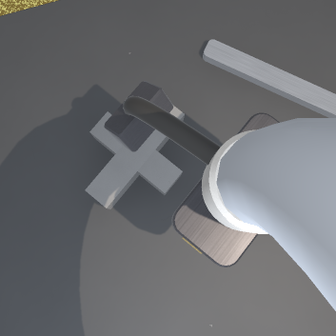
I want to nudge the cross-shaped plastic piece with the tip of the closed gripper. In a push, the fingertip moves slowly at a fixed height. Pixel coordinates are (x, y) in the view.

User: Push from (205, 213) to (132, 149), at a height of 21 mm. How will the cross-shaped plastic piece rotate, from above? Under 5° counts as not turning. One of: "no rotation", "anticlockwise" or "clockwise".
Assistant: no rotation
